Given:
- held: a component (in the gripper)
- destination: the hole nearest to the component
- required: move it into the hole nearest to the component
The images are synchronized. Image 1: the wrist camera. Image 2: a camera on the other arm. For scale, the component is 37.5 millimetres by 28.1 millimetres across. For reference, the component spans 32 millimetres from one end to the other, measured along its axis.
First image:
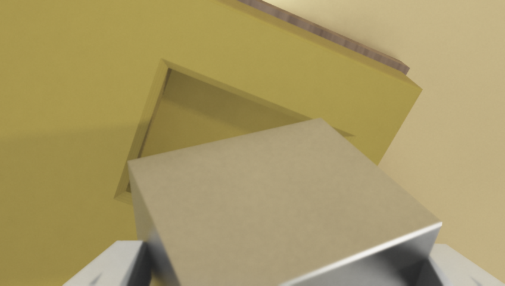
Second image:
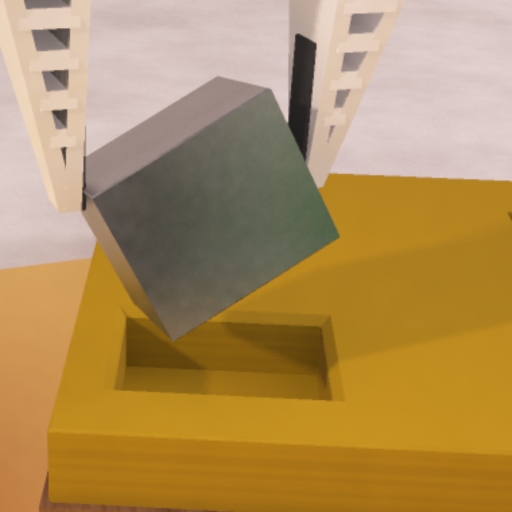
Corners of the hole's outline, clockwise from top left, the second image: [126, 309], [322, 318], [334, 395], [113, 385]
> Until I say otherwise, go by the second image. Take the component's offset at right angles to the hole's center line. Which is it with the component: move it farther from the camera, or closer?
Move it farther from the camera, 4 mm.
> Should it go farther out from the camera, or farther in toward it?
Farther out from the camera, 4 mm.
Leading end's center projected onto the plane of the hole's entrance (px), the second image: [226, 358]
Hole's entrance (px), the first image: [230, 168]
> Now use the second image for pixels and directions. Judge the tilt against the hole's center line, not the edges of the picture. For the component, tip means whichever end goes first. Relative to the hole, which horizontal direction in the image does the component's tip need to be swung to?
Left
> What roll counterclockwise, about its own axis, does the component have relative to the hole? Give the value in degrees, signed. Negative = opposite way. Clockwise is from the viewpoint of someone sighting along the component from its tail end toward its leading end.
+22
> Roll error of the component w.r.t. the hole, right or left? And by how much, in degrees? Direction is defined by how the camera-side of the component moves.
Right, 22°
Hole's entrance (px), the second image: [223, 349]
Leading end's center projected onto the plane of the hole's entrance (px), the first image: [234, 154]
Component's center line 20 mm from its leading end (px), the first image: [280, 270]
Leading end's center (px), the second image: [232, 272]
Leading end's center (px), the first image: [230, 196]
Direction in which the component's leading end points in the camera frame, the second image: [0.46, 0.78, 0.42]
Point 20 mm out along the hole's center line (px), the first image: [226, 214]
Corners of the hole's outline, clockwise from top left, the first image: [166, 69], [344, 140], [284, 250], [123, 195]
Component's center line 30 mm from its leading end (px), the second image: [163, 140]
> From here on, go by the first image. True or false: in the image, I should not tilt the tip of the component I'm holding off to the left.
True
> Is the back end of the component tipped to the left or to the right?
right
